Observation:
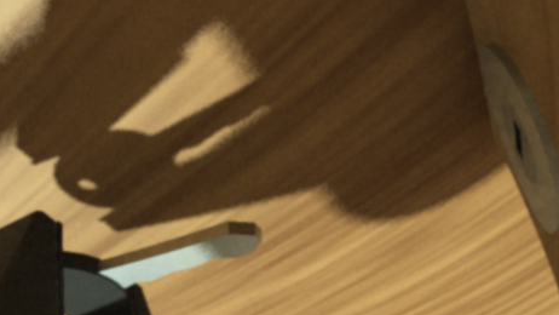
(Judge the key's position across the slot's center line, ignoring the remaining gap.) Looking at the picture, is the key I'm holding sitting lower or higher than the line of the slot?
higher
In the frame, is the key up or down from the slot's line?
It's up from the line in the frame.
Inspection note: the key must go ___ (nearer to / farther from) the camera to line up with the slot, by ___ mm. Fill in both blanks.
Farther from, 4.9 mm
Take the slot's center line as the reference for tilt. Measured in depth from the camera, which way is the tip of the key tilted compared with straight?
Toward the camera
